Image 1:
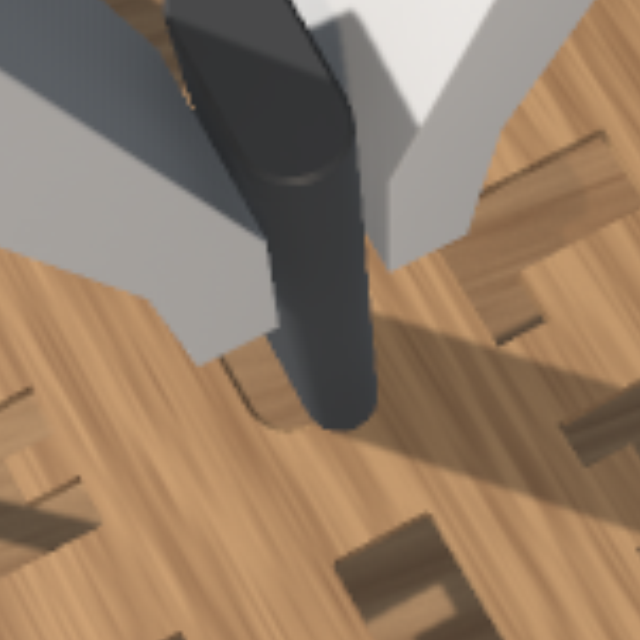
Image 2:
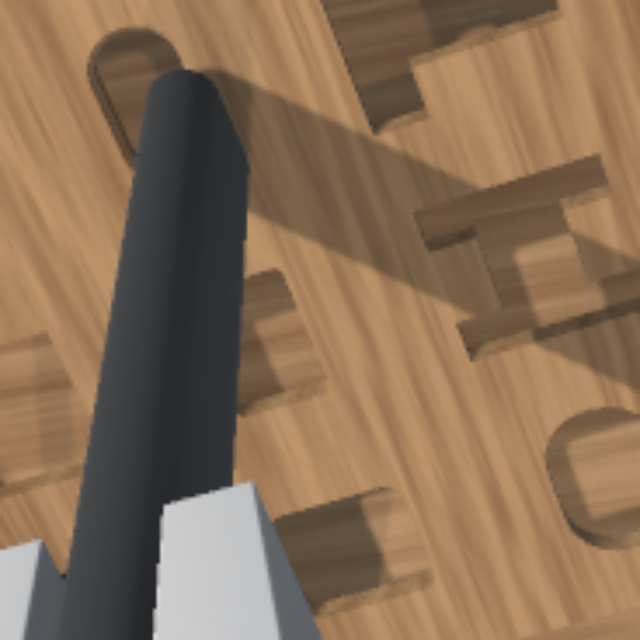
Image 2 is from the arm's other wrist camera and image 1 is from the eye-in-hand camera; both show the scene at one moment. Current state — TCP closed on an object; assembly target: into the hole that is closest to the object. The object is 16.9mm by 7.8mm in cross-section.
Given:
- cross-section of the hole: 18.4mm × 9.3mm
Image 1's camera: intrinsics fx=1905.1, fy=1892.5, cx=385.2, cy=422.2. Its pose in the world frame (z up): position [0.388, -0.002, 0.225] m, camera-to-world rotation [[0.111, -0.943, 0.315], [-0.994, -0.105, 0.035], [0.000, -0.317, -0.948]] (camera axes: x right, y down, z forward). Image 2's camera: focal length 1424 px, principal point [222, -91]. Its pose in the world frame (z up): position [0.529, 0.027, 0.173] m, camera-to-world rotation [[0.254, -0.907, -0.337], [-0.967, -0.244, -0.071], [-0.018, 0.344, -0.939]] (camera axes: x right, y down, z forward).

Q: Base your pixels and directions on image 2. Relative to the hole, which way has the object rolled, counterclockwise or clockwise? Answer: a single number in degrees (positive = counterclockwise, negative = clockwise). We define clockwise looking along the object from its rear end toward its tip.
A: -1
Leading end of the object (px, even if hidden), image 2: [199, 131]
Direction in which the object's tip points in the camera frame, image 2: [0.05, -0.46, 0.89]
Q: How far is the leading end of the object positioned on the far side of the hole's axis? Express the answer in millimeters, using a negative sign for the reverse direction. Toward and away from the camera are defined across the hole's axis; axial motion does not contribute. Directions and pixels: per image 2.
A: 1.8
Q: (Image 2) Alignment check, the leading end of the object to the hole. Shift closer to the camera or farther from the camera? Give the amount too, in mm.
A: 1.8 mm closer
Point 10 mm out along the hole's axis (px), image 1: [265, 313]
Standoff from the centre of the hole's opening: 1.1 mm
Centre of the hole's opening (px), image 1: [271, 348]
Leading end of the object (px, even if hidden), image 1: [319, 358]
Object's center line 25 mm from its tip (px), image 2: [181, 295]
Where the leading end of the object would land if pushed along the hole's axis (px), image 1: [320, 362]
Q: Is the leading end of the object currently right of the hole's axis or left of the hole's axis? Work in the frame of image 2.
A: Right
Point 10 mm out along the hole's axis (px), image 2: [147, 154]
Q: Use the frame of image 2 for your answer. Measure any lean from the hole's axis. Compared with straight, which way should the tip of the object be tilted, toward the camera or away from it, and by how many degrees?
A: Away from the camera, 7°
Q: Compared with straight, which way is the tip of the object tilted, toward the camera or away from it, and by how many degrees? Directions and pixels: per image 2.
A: Toward the camera, 7°
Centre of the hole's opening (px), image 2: [153, 107]
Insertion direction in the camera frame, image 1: [0.00, 0.32, 0.95]
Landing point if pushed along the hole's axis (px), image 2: [199, 126]
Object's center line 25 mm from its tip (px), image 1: [306, 297]
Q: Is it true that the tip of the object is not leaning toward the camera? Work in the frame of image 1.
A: Yes
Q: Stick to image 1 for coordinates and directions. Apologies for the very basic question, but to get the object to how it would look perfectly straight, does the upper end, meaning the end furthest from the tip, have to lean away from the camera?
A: Yes
